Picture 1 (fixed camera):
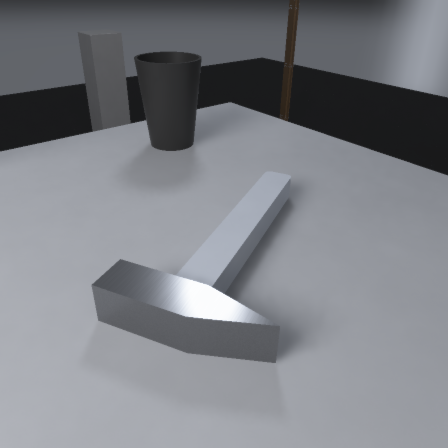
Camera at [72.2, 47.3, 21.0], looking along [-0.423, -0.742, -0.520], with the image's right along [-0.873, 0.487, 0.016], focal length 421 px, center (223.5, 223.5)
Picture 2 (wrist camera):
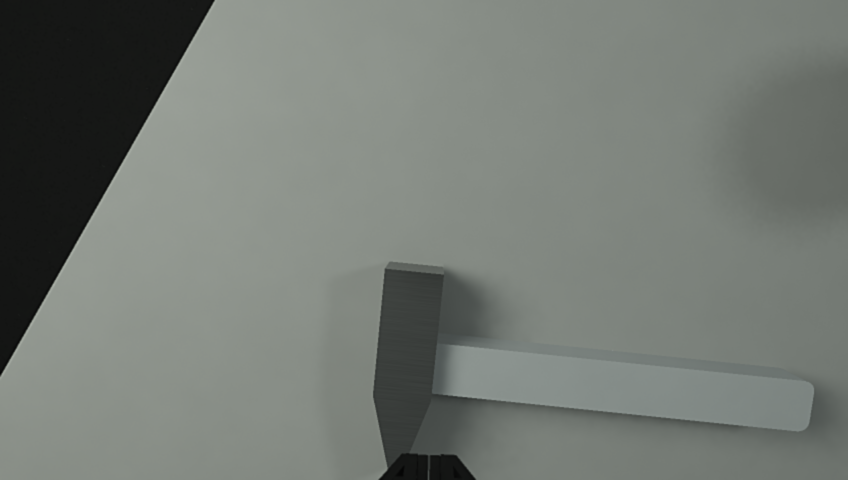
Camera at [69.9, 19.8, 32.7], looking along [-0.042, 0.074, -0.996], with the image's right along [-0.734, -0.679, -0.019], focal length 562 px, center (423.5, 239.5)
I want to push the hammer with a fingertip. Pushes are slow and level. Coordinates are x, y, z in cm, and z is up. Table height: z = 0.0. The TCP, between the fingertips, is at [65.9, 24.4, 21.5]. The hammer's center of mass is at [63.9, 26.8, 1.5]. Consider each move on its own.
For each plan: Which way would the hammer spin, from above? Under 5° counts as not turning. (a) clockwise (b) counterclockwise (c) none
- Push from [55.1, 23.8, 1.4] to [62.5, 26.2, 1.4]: b
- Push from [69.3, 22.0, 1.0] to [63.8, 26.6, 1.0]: c
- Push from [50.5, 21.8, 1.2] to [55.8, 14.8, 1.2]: b
